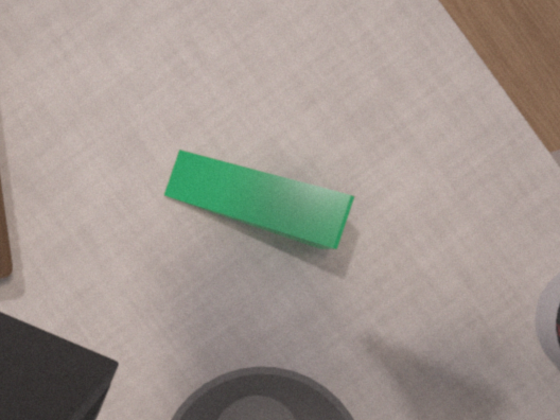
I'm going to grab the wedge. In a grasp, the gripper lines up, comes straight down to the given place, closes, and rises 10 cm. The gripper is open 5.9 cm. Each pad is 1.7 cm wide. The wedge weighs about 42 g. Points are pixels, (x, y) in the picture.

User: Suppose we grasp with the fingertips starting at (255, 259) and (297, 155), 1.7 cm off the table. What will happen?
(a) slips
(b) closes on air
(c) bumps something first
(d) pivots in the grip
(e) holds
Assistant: e
